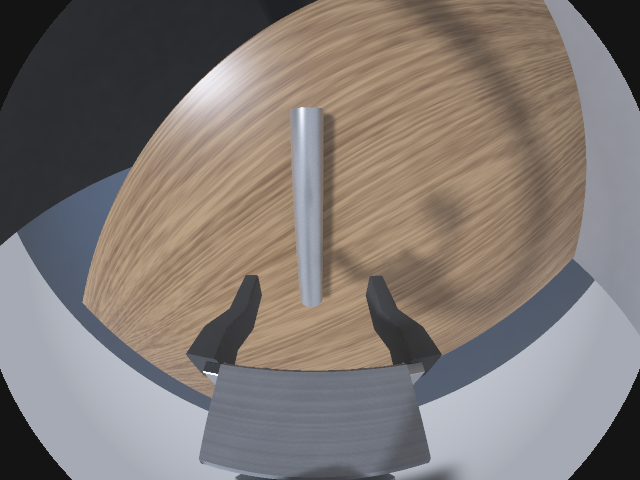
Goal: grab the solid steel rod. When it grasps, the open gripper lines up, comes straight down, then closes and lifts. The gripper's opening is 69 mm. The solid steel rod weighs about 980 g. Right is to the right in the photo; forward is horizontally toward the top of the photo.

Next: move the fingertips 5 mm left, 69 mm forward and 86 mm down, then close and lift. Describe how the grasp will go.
It swings in the fingers, since they grip too far from its center of mass.

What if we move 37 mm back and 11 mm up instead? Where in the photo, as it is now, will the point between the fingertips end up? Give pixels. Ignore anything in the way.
(315, 334)

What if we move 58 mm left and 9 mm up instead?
(223, 294)

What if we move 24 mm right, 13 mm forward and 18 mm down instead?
(348, 253)

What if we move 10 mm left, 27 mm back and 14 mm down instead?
(301, 300)
